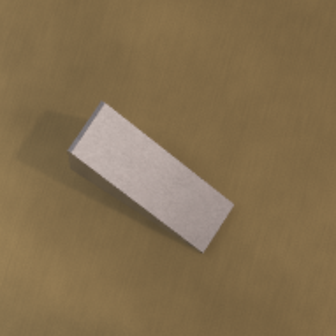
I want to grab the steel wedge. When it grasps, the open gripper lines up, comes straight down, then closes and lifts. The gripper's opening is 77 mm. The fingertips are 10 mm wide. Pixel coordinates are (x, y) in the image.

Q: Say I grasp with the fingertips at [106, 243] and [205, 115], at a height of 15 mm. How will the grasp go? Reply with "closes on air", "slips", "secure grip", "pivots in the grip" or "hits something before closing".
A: secure grip
